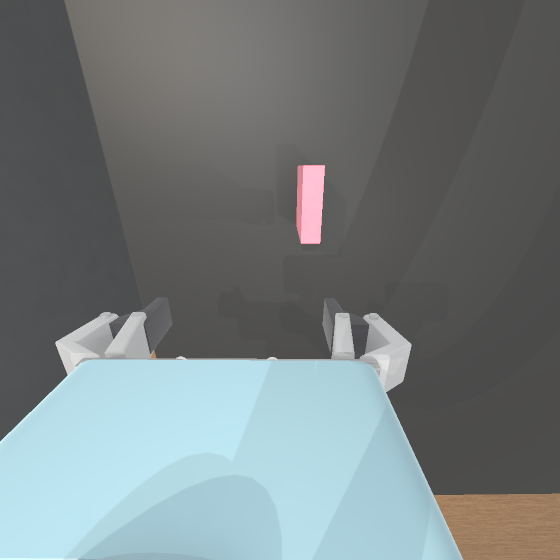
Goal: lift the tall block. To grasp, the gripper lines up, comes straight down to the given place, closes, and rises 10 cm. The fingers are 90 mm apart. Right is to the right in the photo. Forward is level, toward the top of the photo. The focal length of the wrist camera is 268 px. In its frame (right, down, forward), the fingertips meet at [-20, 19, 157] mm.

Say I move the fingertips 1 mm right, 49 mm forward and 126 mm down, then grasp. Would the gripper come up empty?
Yes
